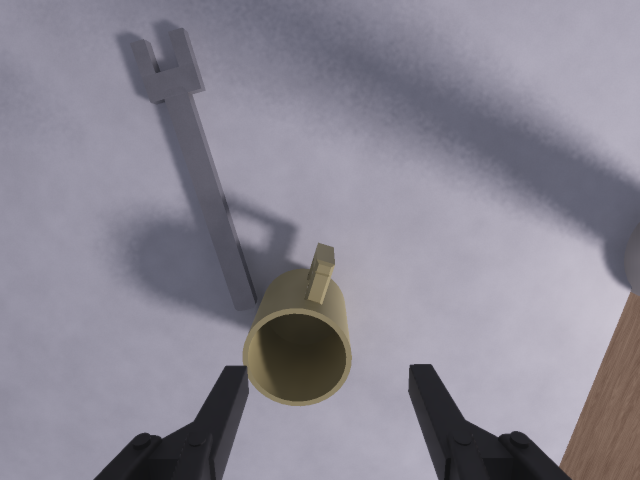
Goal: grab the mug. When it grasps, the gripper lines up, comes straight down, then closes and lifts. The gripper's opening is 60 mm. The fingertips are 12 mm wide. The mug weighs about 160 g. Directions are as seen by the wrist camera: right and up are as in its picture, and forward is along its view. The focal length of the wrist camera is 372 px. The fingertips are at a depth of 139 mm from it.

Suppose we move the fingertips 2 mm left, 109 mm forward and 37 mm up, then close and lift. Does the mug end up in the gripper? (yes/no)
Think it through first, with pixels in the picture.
Open fingertips: (276, 263) and (367, 262)
Their height above the table: 46 mm
Way in: clear.
The fingers overlap it by 18 mm from their tips.
Width at the pads: 14 mm
Once gripped, the pads press on it head-on.
Weight: about 160 g
Center of mass: (303, 319), 49 mm horizontally from the middle of where it's gripped
The pads can hold that.
Answer: yes

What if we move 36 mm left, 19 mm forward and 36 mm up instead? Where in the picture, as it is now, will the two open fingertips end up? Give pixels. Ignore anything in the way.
(172, 279) and (313, 277)

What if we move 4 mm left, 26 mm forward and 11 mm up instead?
(249, 332) and (384, 331)

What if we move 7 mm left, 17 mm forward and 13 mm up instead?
(238, 332) and (381, 331)

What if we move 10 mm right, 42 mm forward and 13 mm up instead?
(284, 320) and (408, 319)

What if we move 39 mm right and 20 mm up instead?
(353, 327) and (514, 326)

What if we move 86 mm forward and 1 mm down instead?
(276, 328) and (375, 328)

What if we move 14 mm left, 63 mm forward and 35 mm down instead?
(244, 400) and (354, 400)

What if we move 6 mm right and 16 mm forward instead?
(271, 365) and (414, 364)
